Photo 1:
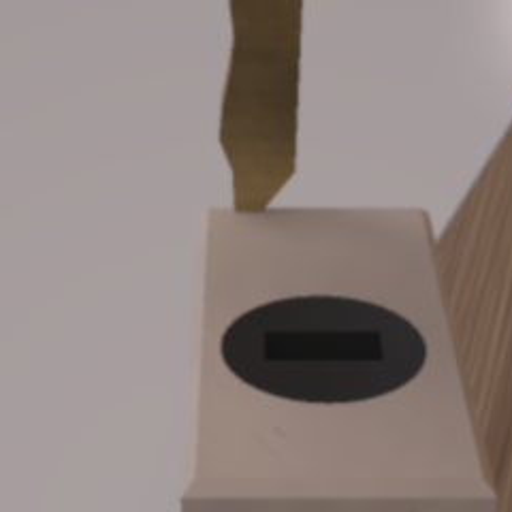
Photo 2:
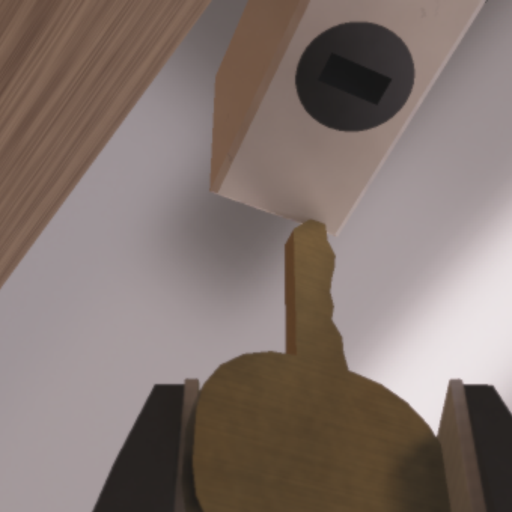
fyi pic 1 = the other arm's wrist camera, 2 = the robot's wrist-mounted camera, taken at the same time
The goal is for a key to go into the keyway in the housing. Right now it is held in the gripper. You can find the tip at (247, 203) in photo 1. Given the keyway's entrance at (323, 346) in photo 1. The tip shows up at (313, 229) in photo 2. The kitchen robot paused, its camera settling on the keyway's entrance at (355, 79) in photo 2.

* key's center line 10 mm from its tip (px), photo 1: (250, 62)
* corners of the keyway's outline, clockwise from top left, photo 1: (264, 332), (379, 332), (384, 361), (265, 361)
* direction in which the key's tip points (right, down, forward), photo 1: [-0.02, 0.75, 0.66]
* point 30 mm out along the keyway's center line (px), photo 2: (381, 272)
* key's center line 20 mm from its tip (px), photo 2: (318, 349)
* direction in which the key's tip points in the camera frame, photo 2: [-0.02, -0.76, 0.65]
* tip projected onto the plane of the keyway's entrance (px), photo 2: (313, 228)
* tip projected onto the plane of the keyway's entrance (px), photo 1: (247, 206)
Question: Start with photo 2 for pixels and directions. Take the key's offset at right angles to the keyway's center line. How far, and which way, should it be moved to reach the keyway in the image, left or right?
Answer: 6.2 mm right
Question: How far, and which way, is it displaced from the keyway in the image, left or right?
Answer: 6.2 mm left
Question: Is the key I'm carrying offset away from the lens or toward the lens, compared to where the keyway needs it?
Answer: It's offset away from the lens.
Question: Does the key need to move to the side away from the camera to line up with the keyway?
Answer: No
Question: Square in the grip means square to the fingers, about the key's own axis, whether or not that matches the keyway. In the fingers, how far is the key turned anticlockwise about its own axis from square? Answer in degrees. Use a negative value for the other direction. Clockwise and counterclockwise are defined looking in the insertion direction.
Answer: -23
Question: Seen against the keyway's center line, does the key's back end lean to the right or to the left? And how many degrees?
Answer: left, 1°
